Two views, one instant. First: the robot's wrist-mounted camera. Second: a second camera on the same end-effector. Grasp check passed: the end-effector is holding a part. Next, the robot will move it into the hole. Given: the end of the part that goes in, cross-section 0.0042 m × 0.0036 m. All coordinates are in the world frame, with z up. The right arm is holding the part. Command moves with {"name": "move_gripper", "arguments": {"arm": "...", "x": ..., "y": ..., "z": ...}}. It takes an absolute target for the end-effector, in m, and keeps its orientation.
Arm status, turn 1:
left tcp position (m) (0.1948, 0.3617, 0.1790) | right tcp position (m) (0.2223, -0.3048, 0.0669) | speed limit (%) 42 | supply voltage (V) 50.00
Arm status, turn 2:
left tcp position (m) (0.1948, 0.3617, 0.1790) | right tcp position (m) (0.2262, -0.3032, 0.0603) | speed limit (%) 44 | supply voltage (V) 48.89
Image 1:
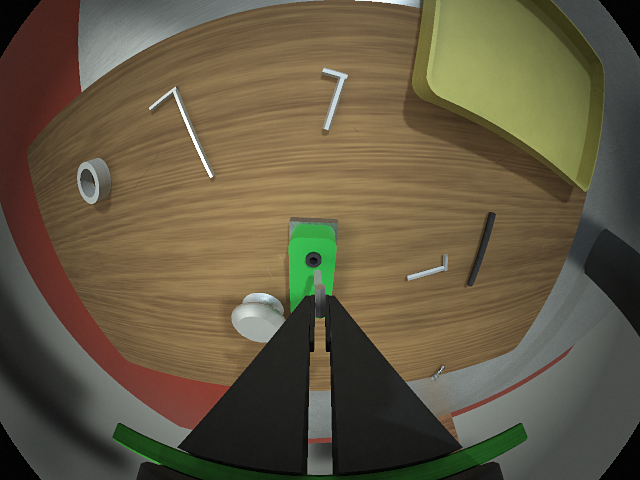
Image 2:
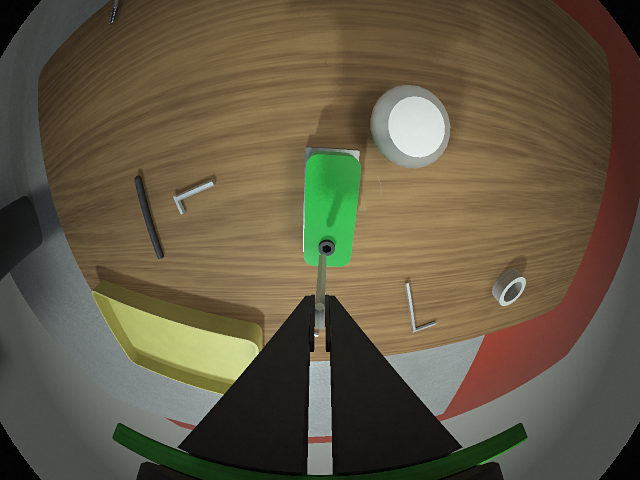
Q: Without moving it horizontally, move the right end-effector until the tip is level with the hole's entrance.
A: {"name": "move_gripper", "arguments": {"arm": "right", "x": 0.2262, "y": -0.3032, "z": 0.0512}}
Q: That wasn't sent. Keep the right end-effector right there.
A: {"name": "move_gripper", "arguments": {"arm": "right", "x": 0.2262, "y": -0.3032, "z": 0.0603}}
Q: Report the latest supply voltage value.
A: 48.89 V
